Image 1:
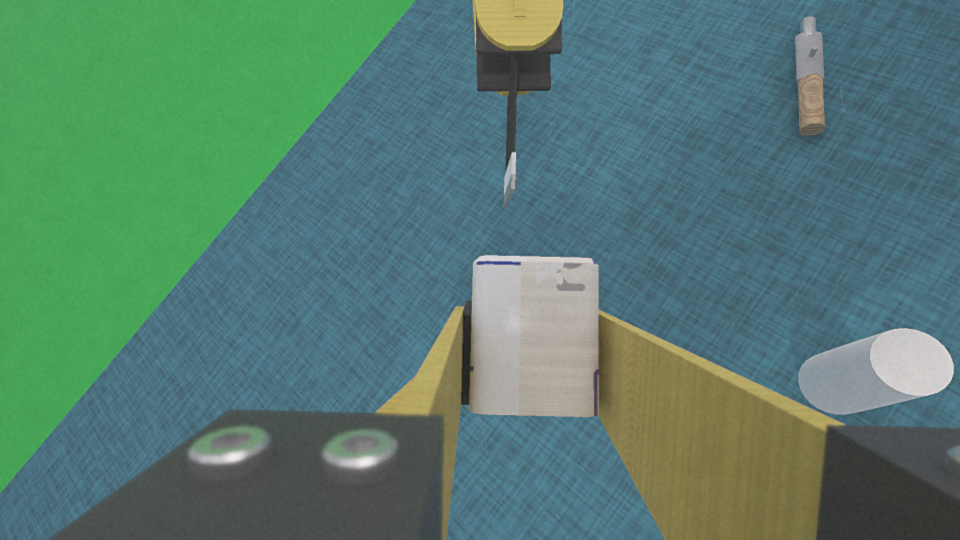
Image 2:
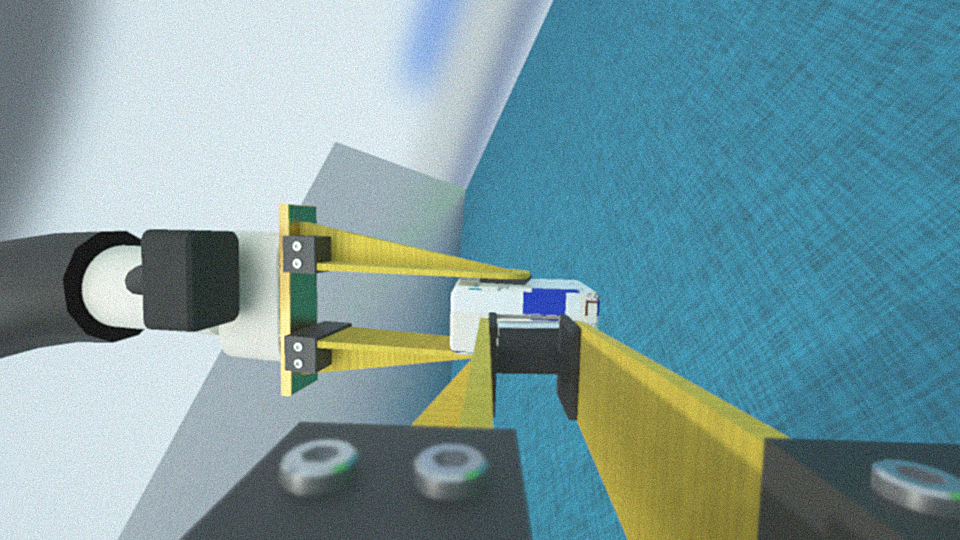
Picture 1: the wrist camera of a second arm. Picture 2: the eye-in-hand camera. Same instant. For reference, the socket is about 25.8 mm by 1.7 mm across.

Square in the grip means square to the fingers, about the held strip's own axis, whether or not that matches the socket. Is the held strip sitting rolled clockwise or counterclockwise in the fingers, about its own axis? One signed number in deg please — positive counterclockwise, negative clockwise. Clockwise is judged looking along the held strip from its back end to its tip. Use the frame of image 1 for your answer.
2

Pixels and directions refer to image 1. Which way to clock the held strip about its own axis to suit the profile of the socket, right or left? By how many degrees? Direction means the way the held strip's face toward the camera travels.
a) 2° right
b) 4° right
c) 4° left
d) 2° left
d

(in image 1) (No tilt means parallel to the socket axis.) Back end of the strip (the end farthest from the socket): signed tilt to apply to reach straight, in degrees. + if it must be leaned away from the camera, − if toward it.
2°

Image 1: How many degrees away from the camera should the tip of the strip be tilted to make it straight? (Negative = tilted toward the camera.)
-2°

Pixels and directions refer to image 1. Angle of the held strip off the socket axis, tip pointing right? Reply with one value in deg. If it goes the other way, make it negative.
-1
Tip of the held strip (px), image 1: (508, 199)
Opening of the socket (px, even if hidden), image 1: (515, 270)
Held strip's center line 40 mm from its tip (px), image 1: (512, 68)
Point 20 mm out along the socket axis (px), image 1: (517, 203)
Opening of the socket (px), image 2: (527, 317)
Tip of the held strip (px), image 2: (533, 322)
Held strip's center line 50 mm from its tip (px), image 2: (545, 365)
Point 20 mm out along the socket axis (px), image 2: (532, 328)
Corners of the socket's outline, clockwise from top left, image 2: (496, 314), (559, 316), (558, 320), (496, 318)
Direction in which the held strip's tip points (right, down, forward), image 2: [0.05, -0.11, 0.99]
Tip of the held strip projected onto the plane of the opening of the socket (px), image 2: (528, 311)
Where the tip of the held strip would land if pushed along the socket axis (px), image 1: (507, 270)

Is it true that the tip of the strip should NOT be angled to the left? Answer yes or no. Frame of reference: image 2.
no

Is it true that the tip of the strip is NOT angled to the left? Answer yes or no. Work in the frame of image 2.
yes

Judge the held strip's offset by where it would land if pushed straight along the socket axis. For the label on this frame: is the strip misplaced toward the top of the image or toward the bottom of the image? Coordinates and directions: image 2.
Top

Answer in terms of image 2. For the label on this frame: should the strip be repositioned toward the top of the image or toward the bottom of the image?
Bottom
